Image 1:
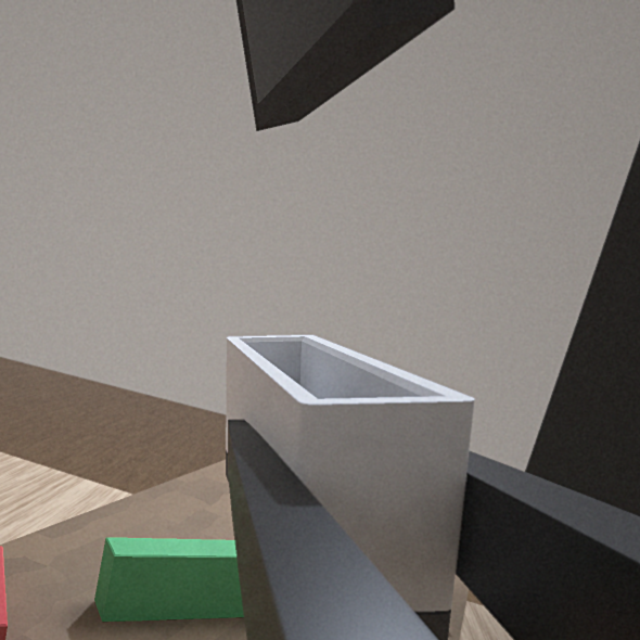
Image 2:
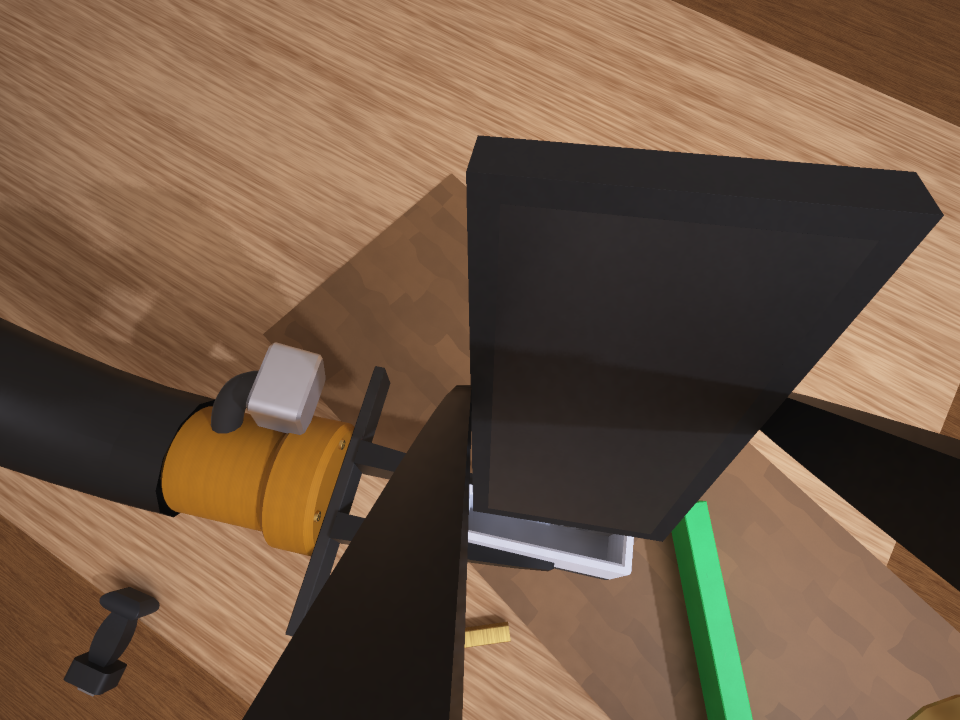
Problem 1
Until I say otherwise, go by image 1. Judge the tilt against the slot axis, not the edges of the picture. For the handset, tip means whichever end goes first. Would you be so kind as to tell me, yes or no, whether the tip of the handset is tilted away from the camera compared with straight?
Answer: Yes

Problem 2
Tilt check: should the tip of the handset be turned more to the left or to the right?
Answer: left

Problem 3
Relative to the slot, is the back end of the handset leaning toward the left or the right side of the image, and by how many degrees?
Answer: Toward the left side, 10 degrees

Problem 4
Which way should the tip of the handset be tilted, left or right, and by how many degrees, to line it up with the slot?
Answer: Left, 10 degrees

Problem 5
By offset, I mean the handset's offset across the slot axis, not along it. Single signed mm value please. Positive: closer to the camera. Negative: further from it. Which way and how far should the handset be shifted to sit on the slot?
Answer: 2.1

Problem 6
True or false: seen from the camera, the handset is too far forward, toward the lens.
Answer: False

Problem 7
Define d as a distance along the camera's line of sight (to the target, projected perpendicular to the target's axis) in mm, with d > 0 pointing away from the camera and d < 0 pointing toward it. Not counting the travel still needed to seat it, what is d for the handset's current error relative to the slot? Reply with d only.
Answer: 2.1

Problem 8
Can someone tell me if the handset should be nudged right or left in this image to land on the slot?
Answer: It should be nudged left.

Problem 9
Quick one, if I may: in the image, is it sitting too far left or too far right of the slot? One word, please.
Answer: right
